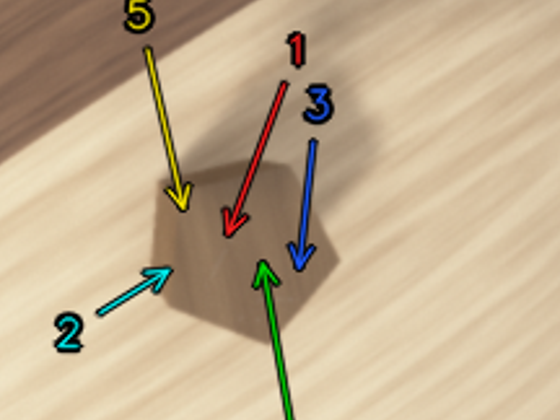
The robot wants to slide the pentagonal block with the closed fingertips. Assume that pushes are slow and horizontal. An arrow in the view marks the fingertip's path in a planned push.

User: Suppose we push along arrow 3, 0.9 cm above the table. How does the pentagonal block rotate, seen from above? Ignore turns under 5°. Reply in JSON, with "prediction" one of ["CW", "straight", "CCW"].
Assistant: {"prediction": "CW"}
